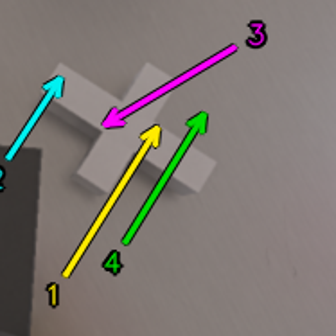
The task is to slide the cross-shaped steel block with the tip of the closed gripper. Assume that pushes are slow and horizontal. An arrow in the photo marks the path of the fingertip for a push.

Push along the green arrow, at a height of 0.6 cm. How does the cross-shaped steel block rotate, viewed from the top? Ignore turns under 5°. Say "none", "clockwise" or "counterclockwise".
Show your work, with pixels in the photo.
The push goes from (125, 242) to (203, 115).
In the photo, it goes mostly up.
The center of mass is at (122, 131).
The push's line passes right of the center of mass.
Pushing up, right of the center of mass, turns it counterclockwise.
Answer: counterclockwise
